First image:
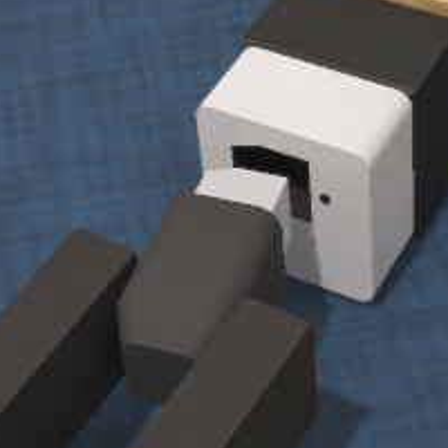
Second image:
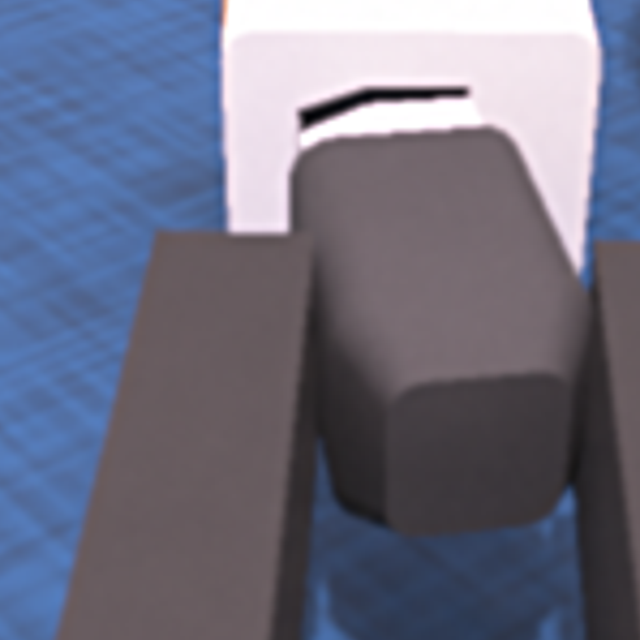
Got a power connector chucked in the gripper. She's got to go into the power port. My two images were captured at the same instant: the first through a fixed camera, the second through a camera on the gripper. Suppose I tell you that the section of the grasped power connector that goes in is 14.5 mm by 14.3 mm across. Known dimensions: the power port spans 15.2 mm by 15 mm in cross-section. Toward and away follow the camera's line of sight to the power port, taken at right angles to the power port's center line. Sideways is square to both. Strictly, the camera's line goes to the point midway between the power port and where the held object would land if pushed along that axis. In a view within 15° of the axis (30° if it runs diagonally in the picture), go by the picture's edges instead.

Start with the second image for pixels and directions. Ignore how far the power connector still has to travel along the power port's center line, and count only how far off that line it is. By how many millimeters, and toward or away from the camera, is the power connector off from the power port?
2.4 mm toward the camera.
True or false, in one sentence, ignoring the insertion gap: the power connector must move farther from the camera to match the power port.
True, it must move farther from the camera.
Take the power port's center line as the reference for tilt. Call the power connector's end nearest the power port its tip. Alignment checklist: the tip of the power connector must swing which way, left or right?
right
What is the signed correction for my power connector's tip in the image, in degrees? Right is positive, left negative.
9°
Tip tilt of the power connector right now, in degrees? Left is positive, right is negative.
+9°
